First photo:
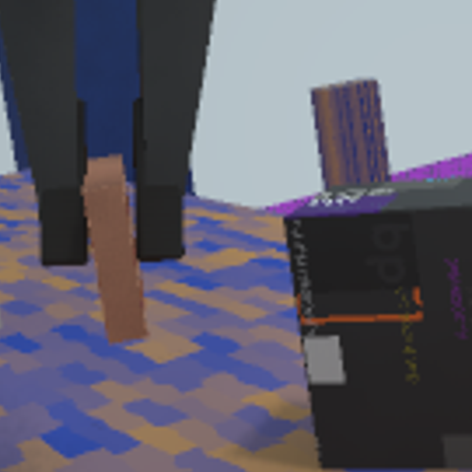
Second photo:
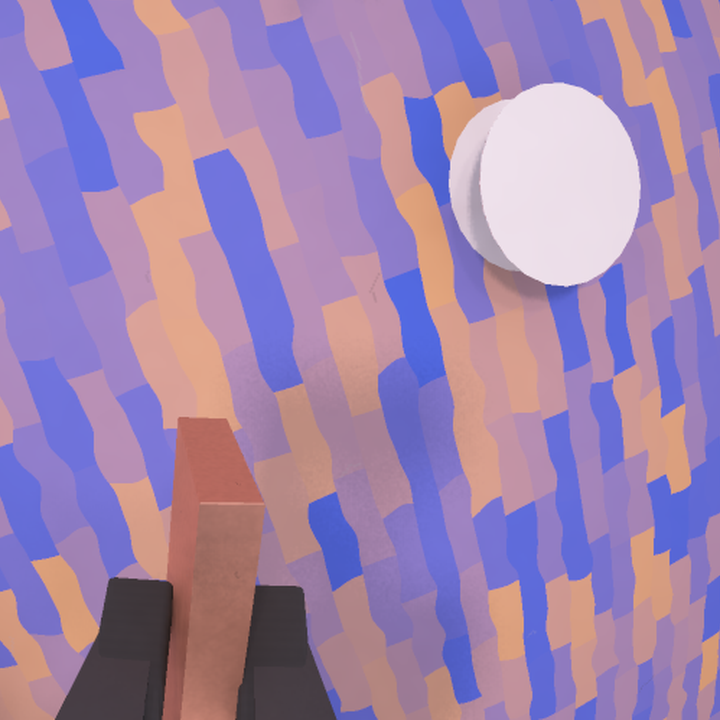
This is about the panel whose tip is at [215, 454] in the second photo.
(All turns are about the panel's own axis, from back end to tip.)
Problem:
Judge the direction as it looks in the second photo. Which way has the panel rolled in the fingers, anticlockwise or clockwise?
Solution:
Anticlockwise
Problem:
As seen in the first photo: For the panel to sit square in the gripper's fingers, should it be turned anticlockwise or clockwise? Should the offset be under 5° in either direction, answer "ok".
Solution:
Clockwise
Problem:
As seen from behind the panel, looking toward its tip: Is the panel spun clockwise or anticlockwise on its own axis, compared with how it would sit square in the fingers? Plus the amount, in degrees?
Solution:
Clockwise, 8°
